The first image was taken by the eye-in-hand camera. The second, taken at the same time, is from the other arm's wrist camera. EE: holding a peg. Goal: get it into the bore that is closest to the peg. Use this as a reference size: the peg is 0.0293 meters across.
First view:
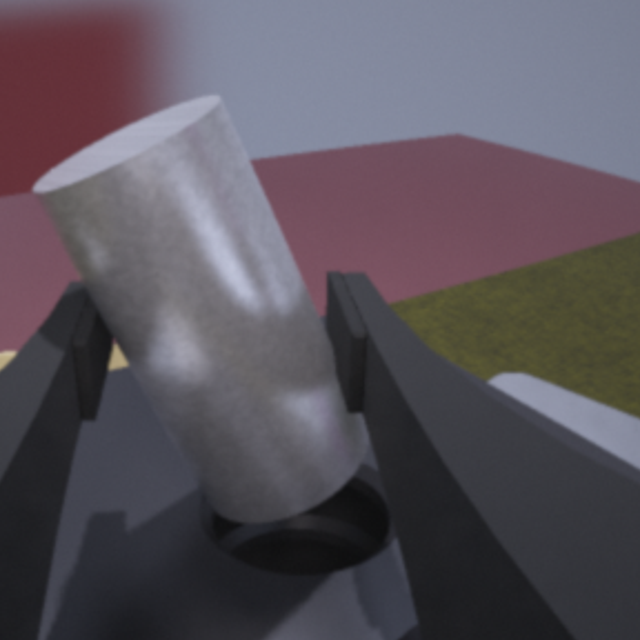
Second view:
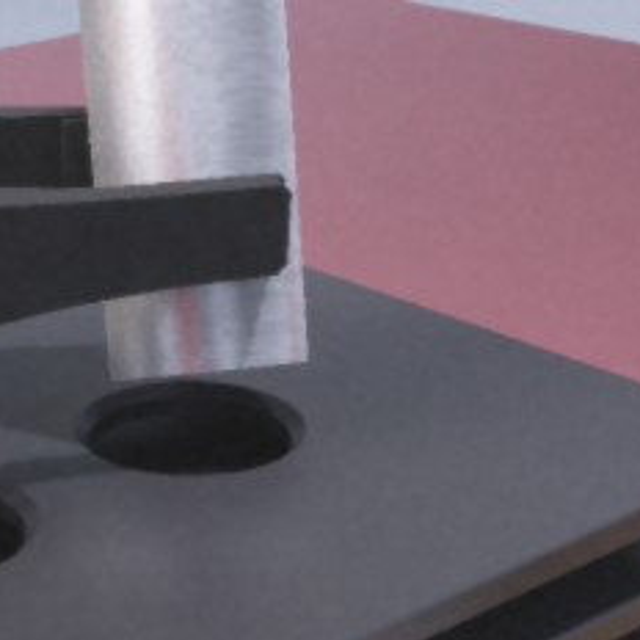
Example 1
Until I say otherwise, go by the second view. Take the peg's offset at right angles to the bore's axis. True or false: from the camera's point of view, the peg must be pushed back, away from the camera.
False
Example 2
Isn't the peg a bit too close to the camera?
No
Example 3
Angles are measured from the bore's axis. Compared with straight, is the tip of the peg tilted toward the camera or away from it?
The tip is tilted 22° toward the camera.
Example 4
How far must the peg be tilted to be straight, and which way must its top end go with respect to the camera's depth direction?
22 degrees, top end toward the camera
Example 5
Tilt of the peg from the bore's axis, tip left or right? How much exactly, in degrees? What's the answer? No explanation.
6° right
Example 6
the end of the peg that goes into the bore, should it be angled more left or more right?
left
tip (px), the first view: [285, 460]
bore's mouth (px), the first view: [301, 506]
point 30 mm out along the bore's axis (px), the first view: [306, 348]
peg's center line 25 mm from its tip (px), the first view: [224, 339]
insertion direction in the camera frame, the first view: [0.03, 0.94, 0.34]
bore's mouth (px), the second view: [189, 425]
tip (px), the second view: [208, 371]
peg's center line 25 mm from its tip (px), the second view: [195, 199]
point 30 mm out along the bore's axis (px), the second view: [195, 229]
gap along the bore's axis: 7.4 mm
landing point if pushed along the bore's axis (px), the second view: [207, 417]
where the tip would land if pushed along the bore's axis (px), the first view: [285, 495]
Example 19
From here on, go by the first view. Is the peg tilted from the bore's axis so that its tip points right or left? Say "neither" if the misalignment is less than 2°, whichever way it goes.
right
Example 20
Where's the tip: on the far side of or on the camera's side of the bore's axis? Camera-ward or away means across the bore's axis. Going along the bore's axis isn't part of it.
far side
